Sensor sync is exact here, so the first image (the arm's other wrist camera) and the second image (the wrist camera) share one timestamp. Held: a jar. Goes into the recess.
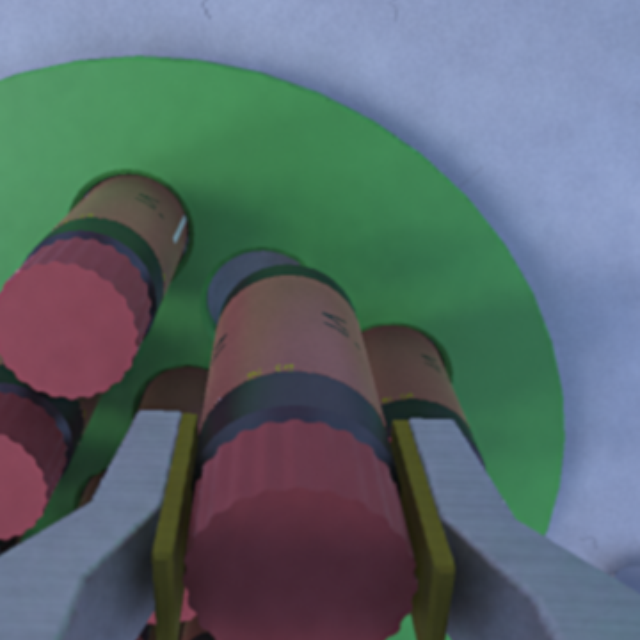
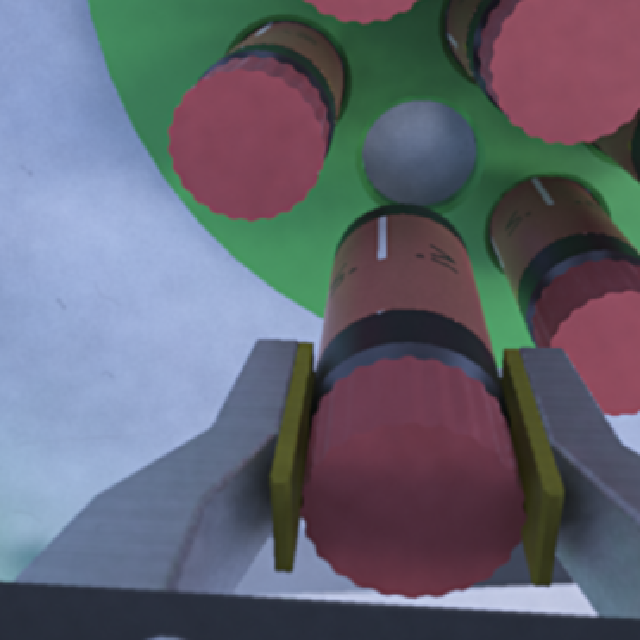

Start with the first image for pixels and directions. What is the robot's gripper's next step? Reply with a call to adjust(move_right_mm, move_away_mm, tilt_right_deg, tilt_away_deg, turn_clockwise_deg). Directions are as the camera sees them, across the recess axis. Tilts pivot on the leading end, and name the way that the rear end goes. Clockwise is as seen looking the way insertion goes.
adjust(-5.0, 10.4, -1, 0, 0)
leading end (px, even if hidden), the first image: (286, 324)
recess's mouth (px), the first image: (262, 307)
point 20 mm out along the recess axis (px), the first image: (259, 346)
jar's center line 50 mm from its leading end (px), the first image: (294, 500)
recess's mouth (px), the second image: (420, 159)
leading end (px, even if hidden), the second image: (400, 261)
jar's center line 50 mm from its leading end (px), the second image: (408, 434)
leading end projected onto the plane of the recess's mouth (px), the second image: (395, 202)
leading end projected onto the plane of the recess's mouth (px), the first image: (286, 264)
